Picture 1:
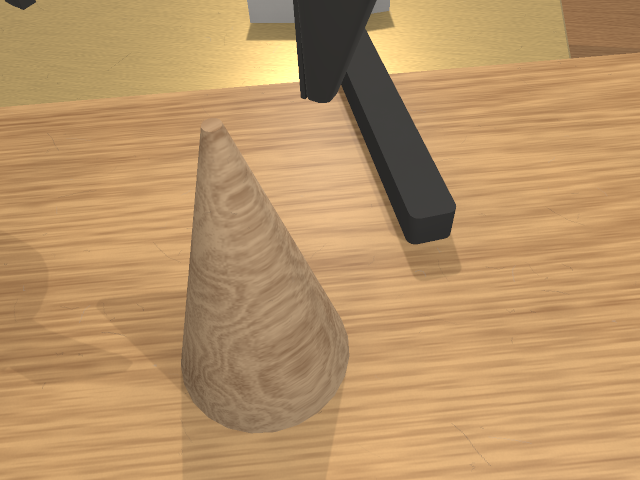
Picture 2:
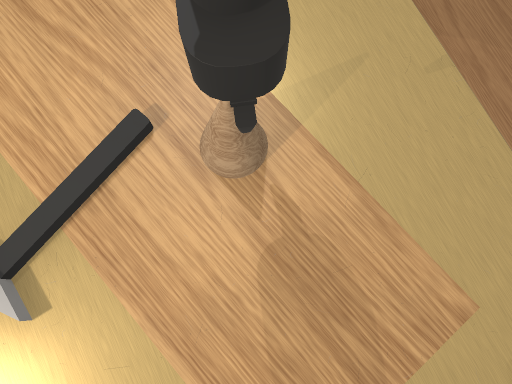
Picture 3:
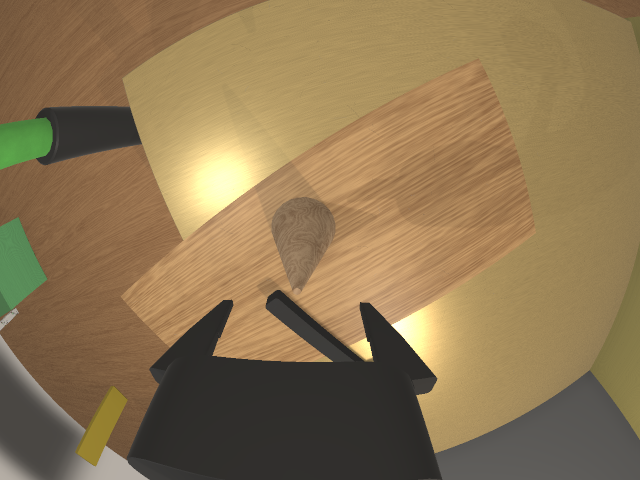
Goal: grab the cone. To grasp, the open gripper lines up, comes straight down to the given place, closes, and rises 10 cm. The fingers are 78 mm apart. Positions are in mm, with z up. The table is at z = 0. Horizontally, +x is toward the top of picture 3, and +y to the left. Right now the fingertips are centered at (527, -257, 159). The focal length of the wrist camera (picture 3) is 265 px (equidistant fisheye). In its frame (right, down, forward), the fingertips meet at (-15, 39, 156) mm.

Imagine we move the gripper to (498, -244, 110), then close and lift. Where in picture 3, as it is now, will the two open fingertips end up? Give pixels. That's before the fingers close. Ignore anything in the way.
(238, 295) and (332, 297)

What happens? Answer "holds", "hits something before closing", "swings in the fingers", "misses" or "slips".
misses

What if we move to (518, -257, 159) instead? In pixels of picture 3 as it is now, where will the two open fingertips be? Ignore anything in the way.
(235, 313) and (358, 315)

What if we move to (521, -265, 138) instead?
(254, 292) and (366, 293)
